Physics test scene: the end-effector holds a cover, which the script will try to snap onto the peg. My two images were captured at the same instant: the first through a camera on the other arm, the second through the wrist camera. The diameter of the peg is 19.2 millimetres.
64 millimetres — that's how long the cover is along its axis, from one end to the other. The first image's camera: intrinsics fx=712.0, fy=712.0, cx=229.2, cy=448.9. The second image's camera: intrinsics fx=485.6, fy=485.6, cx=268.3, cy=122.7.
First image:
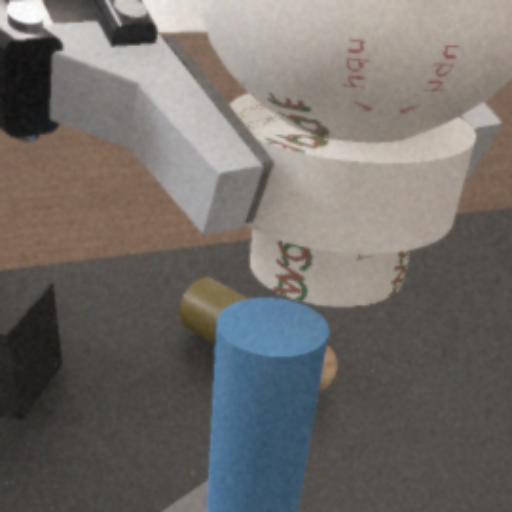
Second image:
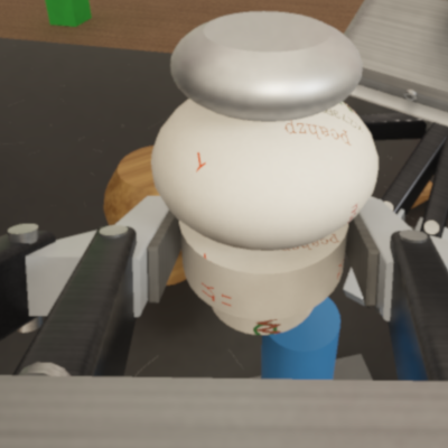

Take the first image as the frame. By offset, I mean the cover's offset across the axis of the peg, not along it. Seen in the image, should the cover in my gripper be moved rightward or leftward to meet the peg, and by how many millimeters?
Leftward, 7.6 mm

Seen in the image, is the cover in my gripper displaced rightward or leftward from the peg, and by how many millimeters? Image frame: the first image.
Rightward, 7.6 mm

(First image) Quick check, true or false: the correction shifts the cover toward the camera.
True
